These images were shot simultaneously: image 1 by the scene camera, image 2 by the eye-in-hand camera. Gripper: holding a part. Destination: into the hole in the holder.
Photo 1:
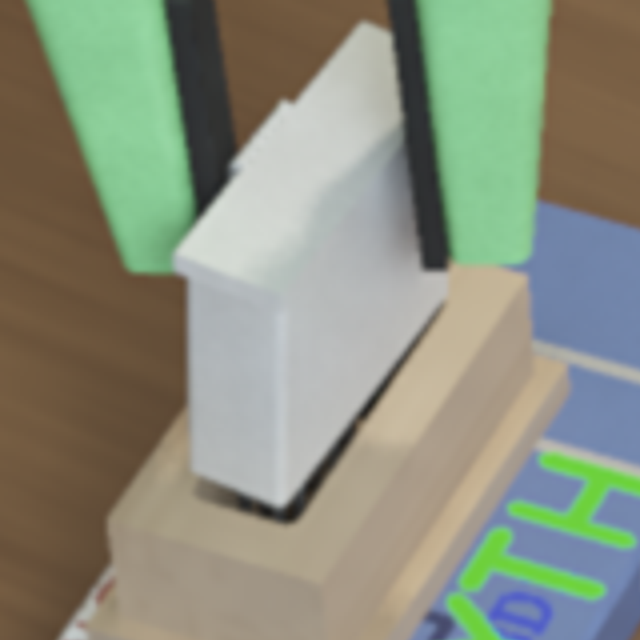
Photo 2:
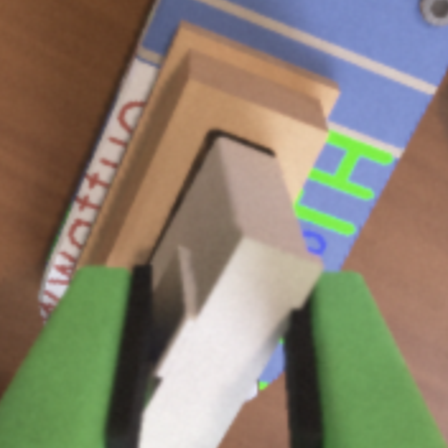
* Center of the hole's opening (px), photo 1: [320, 395]

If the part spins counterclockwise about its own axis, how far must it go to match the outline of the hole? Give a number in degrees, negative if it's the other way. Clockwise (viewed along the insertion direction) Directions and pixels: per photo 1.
3

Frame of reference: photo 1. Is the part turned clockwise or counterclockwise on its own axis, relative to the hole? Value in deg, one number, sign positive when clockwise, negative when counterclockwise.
3
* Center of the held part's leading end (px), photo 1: [320, 379]
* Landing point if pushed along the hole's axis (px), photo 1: [321, 393]

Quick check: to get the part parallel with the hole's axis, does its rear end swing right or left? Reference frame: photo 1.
Left
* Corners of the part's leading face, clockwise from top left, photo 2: [218, 134], [281, 159], [184, 332], [123, 312]
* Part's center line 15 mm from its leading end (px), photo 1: [321, 242]

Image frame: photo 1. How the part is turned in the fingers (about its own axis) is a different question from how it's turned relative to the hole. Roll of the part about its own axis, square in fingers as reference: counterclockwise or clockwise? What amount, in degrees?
Clockwise, 25°
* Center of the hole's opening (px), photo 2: [199, 232]
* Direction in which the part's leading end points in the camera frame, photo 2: [-0.13, -0.41, 0.90]
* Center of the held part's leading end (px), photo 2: [200, 237]
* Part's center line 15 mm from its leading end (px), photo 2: [211, 310]

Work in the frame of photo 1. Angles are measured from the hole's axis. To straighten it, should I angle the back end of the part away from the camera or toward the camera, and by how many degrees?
Away from the camera, 3 degrees

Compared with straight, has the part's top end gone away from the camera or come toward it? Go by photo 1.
Toward
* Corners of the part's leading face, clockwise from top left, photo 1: [357, 252], [452, 290], [282, 511], [185, 471]
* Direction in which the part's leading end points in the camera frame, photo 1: [-0.08, 0.67, 0.74]
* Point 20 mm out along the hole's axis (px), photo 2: [200, 326]
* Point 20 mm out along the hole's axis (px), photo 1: [302, 205]
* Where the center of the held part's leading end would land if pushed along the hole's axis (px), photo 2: [200, 231]

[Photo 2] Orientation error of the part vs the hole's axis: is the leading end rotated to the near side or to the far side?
Near side

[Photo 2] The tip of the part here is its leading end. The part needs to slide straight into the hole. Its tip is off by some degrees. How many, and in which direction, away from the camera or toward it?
2 degrees, toward the camera.
